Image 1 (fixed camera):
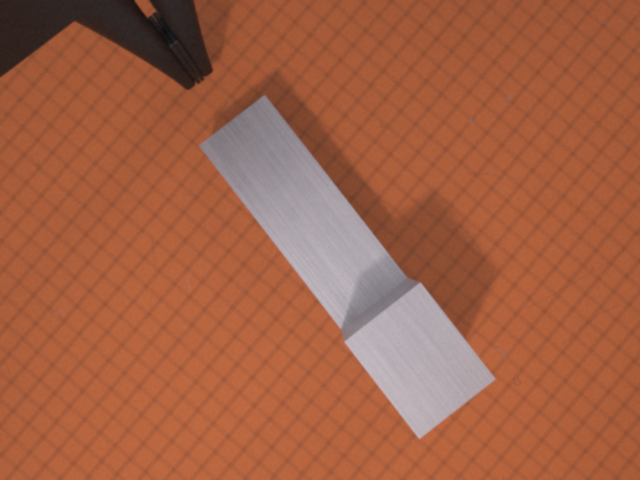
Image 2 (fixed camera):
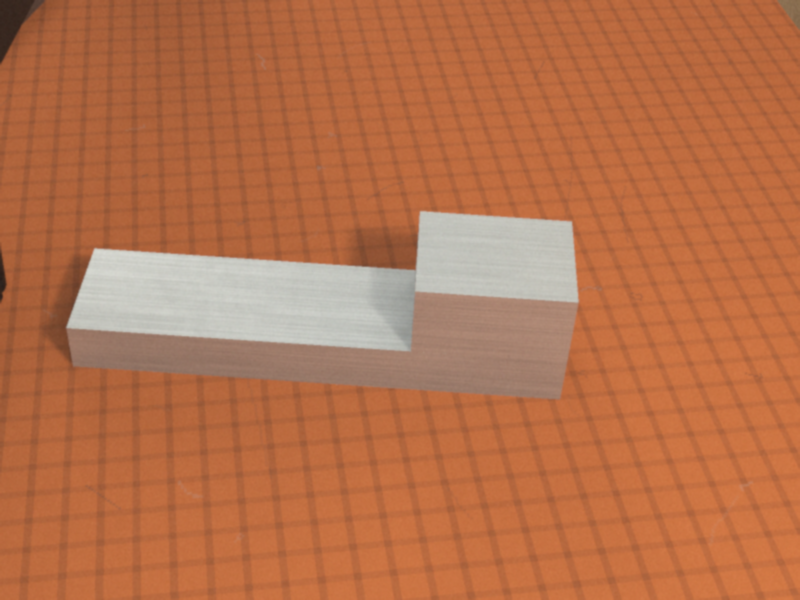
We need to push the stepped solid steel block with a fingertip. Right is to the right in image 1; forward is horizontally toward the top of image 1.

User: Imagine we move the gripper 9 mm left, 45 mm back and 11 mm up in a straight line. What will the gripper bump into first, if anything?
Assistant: Nothing
